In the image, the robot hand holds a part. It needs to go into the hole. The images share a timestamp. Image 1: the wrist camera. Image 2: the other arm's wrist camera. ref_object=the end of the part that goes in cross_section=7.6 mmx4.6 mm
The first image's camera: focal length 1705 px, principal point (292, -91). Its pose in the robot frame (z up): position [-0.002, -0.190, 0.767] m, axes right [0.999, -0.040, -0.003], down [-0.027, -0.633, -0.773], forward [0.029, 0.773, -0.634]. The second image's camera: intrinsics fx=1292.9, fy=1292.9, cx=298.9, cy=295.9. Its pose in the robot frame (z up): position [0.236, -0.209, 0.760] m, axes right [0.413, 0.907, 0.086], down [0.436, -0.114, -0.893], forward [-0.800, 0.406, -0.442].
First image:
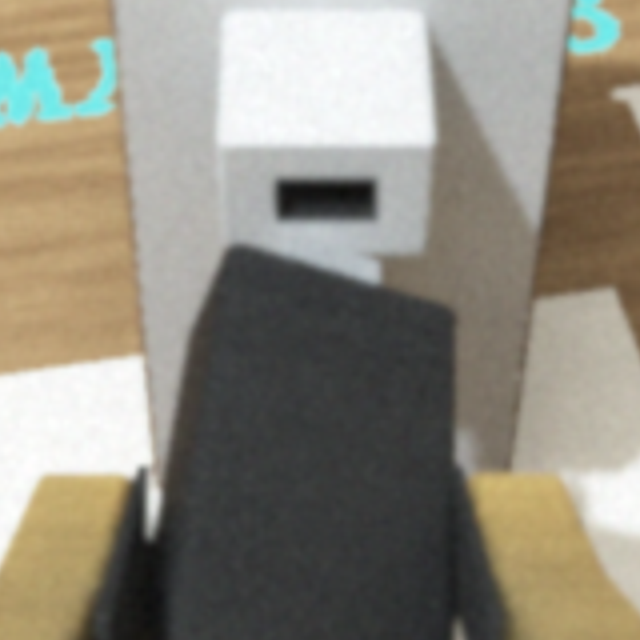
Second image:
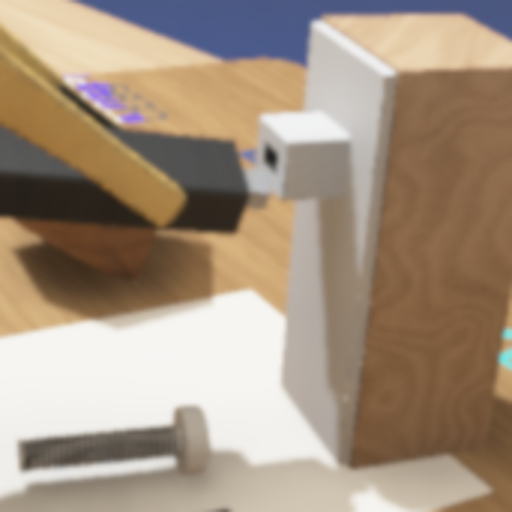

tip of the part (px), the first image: (326, 266)
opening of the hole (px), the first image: (326, 199)
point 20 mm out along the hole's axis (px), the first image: (329, 422)
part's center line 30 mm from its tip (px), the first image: (295, 591)
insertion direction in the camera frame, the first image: [0.00, -0.63, 0.77]
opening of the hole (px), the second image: (270, 158)
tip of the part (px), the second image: (264, 190)
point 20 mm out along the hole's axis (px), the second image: (179, 163)
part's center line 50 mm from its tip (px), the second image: (27, 169)
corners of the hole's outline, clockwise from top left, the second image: (264, 140), (278, 153), (276, 176), (263, 162)
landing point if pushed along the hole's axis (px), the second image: (268, 189)
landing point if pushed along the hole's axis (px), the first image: (326, 258)
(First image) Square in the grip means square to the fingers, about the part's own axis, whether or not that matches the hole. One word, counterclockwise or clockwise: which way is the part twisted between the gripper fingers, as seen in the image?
clockwise
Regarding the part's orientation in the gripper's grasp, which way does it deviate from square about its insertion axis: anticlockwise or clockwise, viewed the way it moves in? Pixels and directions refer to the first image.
Clockwise
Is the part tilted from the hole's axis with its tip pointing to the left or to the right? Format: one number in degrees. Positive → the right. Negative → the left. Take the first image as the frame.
5
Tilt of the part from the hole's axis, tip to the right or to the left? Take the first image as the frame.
right
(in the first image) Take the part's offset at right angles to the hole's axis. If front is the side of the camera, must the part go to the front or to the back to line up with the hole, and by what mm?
To the front, 7 mm.
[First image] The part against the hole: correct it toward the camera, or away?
toward the camera
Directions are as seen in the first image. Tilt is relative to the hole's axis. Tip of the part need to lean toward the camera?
Yes
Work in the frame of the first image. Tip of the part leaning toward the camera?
No
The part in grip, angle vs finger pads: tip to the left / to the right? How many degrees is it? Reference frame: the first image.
right, 5°
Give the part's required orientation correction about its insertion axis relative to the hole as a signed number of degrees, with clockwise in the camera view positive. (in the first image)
-18°
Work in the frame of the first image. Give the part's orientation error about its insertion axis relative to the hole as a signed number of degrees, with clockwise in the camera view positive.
18°
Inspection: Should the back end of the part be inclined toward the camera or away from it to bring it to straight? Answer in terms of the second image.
The back end should be inclined 2° toward the camera.
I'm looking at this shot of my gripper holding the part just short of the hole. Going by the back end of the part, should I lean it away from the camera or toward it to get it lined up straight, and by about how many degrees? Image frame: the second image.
Toward the camera, 2°
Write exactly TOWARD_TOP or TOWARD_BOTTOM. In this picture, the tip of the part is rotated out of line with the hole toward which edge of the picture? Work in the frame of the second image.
TOWARD_BOTTOM
